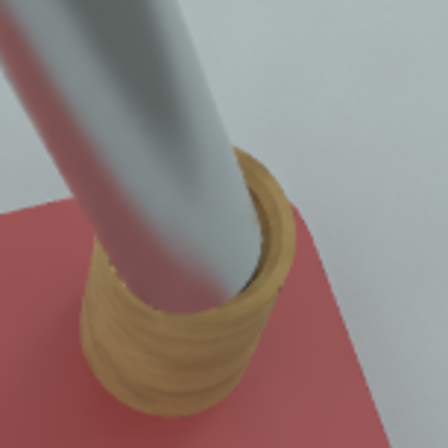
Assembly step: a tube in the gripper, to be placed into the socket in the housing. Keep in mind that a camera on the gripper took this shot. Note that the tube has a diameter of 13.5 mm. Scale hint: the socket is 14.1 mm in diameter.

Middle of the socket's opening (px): x=197, y=226
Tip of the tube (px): x=185, y=240
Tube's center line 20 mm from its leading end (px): x=145, y=153
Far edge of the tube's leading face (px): x=205, y=170
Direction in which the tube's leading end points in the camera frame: [0.25, 0.53, 0.81]
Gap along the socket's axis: 8 mm
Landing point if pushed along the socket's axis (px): x=175, y=273
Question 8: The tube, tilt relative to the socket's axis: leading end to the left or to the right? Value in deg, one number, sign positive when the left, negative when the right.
-15
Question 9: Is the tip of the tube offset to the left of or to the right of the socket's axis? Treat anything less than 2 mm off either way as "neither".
neither
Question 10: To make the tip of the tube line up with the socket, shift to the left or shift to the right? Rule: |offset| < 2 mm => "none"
none
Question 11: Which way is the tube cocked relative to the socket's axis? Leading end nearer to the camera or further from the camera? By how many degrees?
6 degrees further
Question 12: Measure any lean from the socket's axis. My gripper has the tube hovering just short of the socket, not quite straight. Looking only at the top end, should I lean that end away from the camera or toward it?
Away from the camera.
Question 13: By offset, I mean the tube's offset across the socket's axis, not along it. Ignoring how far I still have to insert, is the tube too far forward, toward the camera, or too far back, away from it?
It's too far forward.
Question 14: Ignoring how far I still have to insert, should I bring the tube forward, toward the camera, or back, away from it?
I should bring it back.
